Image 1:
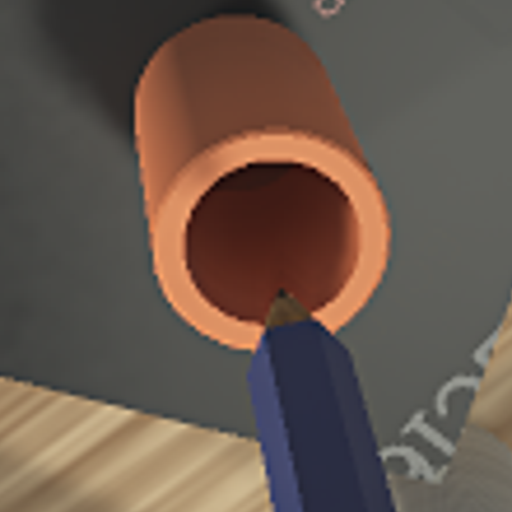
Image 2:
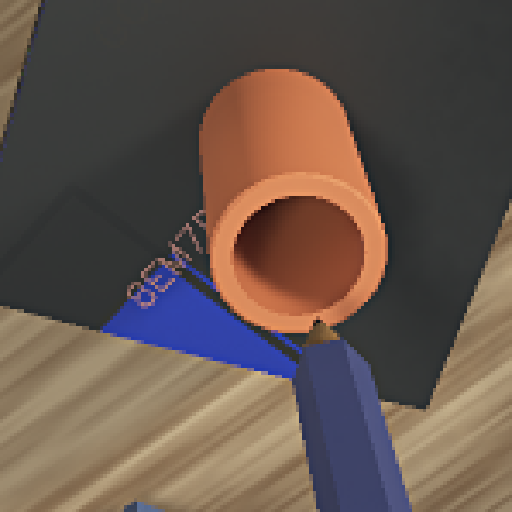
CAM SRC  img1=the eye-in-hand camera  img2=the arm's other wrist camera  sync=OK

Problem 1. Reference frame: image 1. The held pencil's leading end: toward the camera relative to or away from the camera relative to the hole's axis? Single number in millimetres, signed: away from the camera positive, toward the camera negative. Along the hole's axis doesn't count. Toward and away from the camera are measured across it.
-1.3
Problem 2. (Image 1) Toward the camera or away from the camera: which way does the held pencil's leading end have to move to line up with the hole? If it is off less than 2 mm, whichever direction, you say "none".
none
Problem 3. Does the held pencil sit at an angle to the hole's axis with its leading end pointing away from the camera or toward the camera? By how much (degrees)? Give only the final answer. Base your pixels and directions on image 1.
Toward, 2.7 degrees
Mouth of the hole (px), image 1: (272, 243)
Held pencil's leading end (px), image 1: (281, 293)
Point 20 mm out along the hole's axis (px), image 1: (299, 337)
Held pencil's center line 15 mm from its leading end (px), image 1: (302, 381)
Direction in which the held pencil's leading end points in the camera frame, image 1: [-0.05, -0.26, 0.96]
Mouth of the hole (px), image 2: (298, 256)
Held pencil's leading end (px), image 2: (317, 321)
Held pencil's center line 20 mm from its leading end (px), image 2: (339, 409)
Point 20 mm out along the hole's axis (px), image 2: (316, 339)
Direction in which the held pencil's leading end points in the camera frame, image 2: [-0.05, -0.26, 0.96]
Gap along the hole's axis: 13.8 mm
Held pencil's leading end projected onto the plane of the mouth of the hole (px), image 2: (305, 265)
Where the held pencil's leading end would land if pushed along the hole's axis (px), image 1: (263, 231)
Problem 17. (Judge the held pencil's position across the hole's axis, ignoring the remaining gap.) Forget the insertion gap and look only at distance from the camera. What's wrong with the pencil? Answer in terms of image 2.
Too far from the camera.
